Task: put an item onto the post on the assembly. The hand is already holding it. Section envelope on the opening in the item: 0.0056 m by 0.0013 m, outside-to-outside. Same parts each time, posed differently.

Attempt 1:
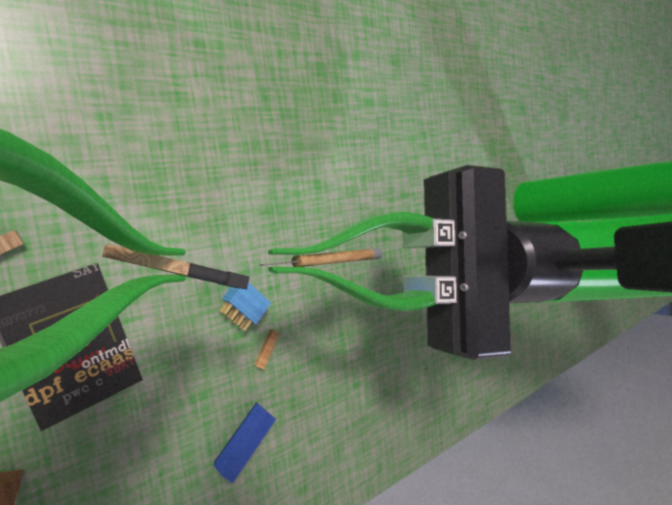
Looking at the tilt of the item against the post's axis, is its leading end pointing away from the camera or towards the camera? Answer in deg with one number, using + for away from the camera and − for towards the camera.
7
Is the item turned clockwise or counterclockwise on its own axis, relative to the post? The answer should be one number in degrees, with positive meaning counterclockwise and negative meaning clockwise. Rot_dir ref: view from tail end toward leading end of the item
-1
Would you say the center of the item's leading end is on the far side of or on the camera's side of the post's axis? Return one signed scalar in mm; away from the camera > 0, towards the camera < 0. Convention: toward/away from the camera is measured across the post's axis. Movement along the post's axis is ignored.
-0.2

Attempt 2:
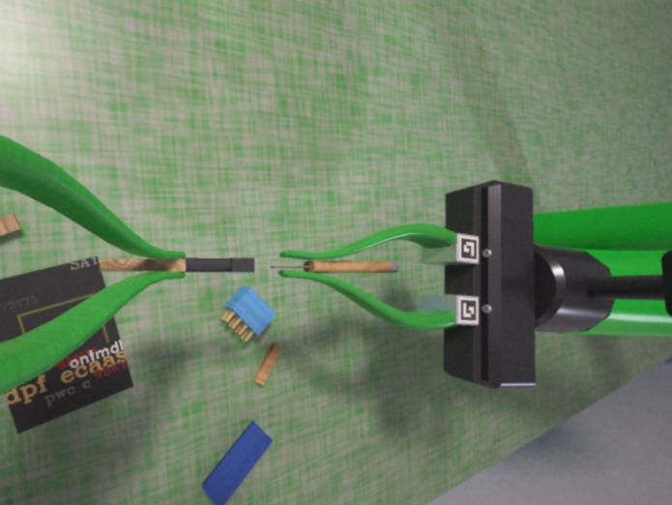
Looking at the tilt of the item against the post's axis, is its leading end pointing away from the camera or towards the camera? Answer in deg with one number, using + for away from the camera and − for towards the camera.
-8
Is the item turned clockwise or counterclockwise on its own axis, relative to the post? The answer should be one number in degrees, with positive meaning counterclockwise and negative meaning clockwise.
-2
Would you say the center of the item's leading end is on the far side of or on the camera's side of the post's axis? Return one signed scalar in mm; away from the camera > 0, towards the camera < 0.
4.0

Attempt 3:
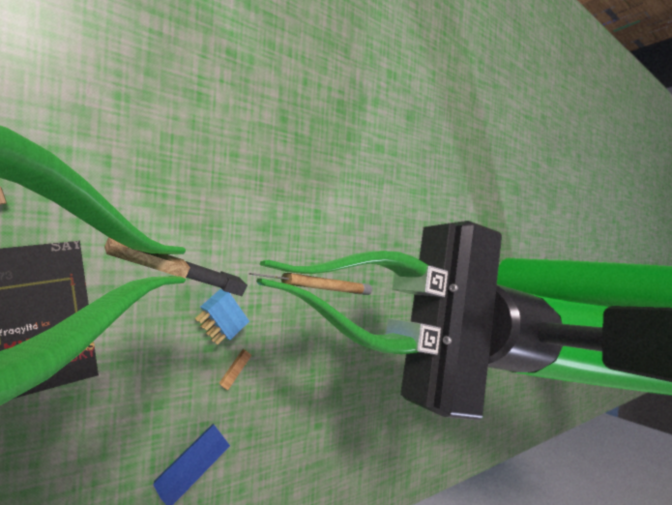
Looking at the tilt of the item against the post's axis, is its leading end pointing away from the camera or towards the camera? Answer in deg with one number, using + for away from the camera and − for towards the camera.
4
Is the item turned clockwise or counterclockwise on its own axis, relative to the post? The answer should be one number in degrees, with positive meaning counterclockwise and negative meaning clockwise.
-22
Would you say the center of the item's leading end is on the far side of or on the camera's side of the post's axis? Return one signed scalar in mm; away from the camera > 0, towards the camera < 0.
5.4

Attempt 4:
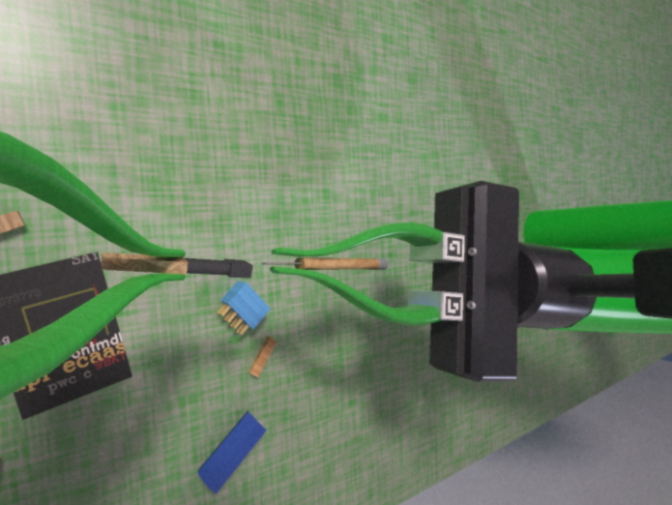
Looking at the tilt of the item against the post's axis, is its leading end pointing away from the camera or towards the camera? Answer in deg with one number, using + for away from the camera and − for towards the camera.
0
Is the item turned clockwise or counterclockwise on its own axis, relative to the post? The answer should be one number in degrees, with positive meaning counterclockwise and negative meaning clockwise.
-16

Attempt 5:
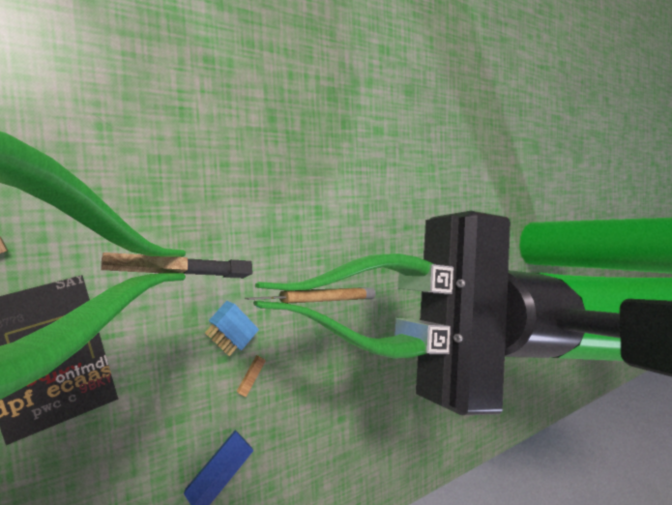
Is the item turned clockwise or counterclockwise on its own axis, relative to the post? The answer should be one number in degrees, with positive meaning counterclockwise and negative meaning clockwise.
14
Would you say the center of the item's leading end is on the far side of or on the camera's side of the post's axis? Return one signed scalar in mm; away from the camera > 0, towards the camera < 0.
-2.8

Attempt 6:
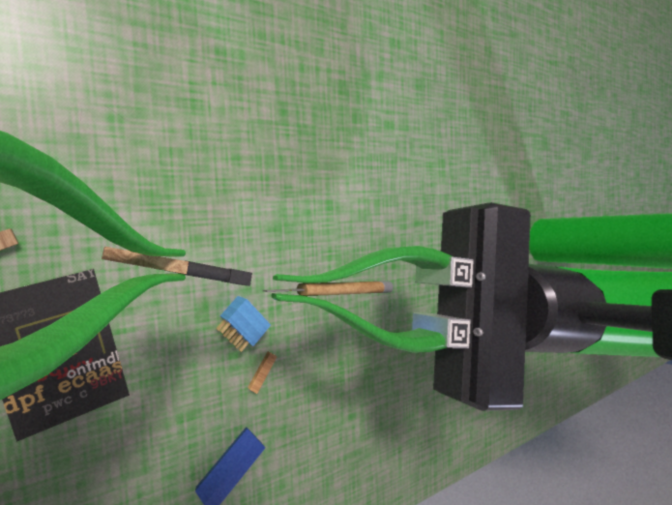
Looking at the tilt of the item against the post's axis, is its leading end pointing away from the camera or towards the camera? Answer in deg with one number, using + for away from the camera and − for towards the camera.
1
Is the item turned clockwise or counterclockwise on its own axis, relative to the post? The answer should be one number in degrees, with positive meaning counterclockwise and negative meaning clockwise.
0
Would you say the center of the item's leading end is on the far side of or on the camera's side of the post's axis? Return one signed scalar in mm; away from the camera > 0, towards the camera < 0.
5.5

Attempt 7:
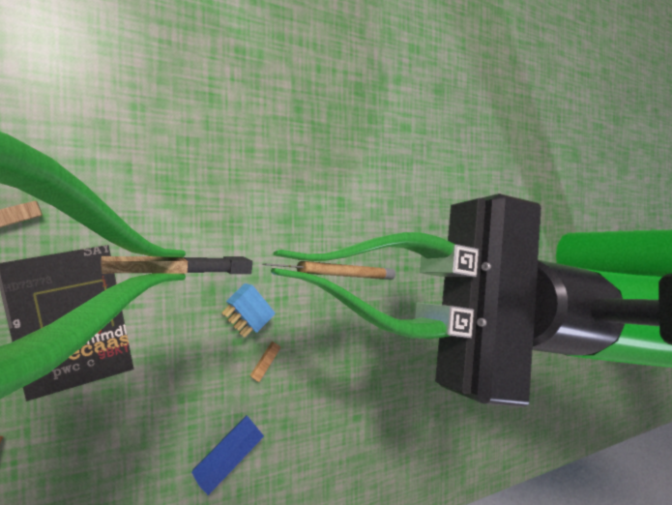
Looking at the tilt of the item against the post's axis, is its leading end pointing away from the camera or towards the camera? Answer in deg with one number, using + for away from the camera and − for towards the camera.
4
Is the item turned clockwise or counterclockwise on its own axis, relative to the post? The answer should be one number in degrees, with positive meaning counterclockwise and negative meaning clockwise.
-14
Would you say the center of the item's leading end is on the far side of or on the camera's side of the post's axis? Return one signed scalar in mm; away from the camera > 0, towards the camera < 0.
-0.9

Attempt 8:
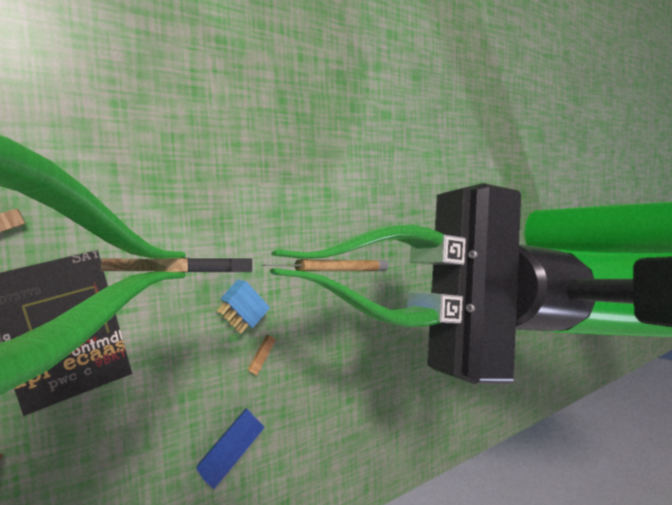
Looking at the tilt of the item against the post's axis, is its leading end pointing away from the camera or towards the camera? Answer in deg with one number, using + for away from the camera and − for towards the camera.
0
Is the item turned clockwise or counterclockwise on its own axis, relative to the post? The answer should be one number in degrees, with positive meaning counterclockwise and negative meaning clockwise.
0
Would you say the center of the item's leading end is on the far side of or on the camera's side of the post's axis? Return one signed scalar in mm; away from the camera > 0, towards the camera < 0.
0.0
